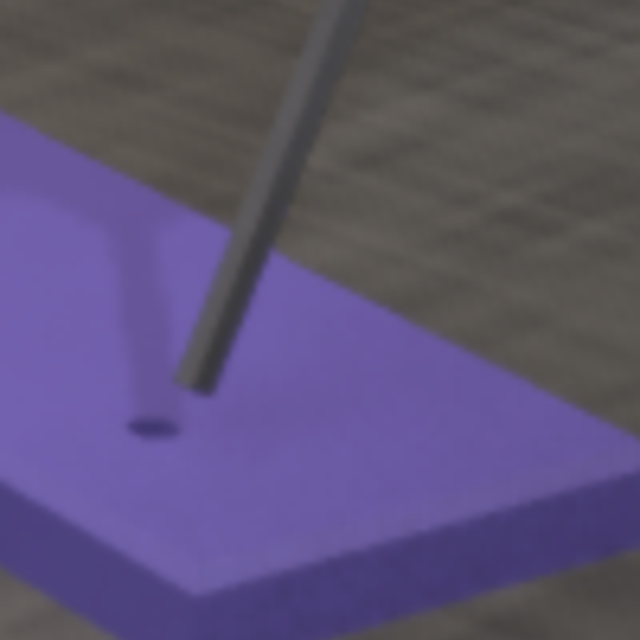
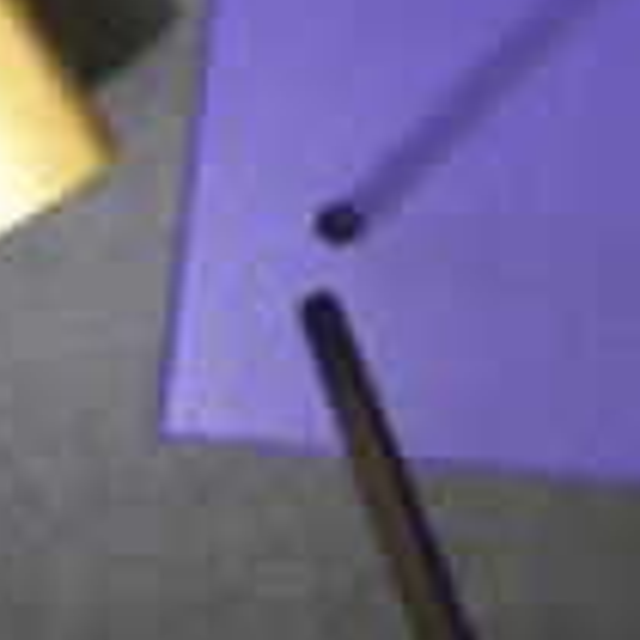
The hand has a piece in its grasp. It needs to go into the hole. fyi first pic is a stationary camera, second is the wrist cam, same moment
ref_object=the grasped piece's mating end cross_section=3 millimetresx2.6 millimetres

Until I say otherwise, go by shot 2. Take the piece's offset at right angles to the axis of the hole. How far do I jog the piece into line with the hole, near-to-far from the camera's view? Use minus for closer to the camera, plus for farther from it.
-3.8 mm

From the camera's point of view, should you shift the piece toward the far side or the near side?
The near side

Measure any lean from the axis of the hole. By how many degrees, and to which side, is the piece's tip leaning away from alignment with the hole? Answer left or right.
21 degrees, left

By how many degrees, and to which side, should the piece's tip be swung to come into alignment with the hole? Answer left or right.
21 degrees, right

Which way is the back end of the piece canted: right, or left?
It's canted right.
